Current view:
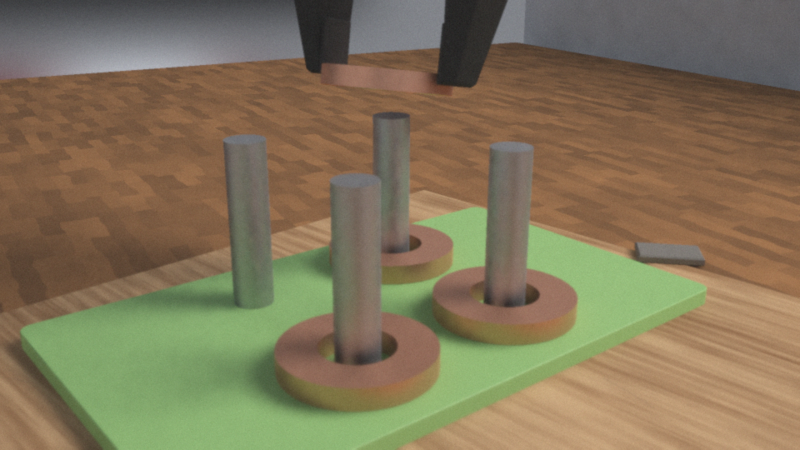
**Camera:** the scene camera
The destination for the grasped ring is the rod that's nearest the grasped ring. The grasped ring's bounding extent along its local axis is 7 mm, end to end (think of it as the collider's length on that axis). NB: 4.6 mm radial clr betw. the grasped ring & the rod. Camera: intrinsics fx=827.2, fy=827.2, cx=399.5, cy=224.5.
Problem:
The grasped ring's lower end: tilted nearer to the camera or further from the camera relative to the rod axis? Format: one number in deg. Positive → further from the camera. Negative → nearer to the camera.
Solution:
-9

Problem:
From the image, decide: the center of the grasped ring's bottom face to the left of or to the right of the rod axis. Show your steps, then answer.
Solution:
Lower end at [386, 90], rod at [391, 115]
Gap along the axis ≈ 8.9 mm
Pushed straight on, it lands at [386, 115]
Its miss has a component of 4.8 px to the left
Scale that way ≈ 2.87 px/mm
Offset = 4.8 / 2.87 = 1.7 mm
So: left

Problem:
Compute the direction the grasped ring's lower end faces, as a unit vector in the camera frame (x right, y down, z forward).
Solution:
[-0.09, 0.98, 0.17]

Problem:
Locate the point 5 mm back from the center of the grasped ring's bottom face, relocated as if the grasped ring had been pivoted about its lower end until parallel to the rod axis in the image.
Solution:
[386, 75]
